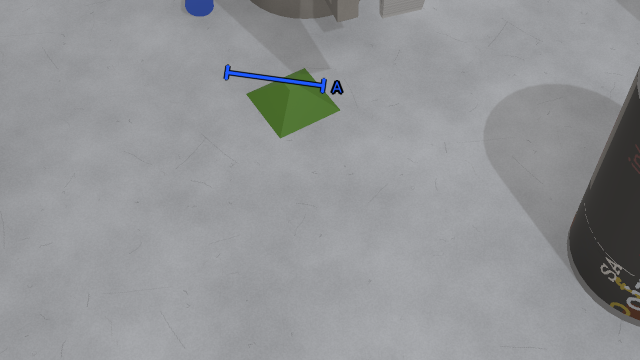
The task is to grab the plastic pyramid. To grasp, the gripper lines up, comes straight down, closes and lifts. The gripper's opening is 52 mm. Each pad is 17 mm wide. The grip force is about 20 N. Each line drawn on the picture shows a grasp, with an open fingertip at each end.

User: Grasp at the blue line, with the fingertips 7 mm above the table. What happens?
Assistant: It slips out of the fingers as they lift.
